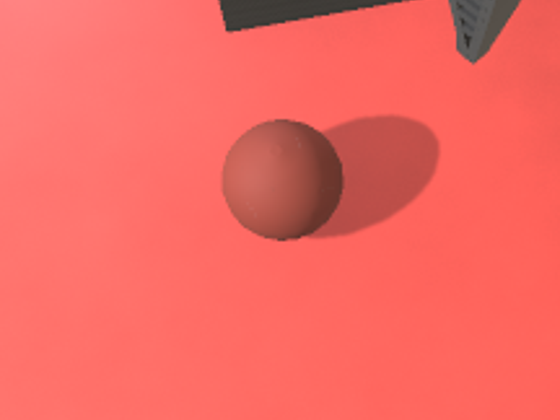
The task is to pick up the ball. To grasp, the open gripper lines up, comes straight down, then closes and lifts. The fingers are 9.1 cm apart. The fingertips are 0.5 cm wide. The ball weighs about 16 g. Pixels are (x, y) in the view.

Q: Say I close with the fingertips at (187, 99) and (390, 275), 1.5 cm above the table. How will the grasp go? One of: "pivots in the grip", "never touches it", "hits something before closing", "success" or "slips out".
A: success
